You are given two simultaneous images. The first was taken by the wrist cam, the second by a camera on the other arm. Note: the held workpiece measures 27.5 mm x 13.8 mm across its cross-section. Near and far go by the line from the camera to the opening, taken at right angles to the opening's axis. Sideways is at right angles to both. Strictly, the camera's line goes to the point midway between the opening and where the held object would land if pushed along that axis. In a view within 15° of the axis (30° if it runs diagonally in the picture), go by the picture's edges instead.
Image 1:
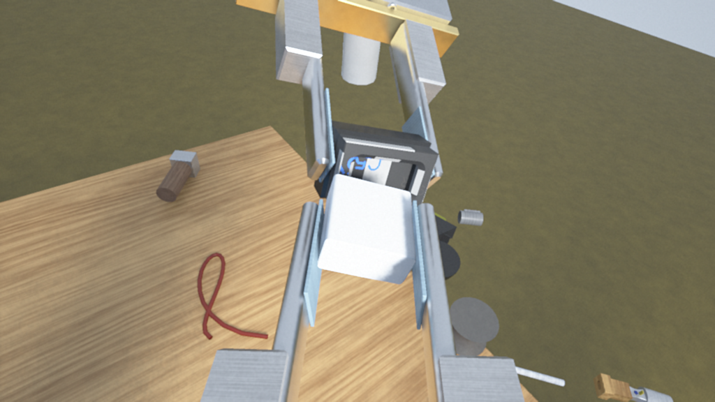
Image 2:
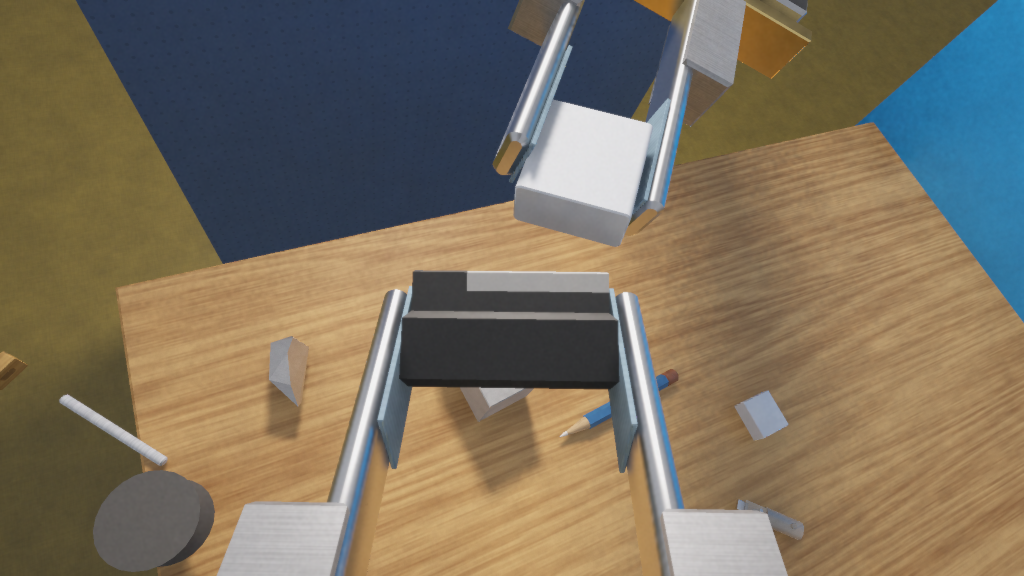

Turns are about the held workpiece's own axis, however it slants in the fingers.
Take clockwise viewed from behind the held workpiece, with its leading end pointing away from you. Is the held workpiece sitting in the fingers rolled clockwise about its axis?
Yes

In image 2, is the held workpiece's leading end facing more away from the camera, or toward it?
Toward

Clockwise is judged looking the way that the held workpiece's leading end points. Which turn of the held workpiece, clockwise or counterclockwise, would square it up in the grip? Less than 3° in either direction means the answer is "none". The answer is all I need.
Counterclockwise

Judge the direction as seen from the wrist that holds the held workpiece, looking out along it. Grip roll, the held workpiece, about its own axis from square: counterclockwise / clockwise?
Clockwise

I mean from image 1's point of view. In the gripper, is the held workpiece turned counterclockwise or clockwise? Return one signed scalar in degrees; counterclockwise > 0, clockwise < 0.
-17
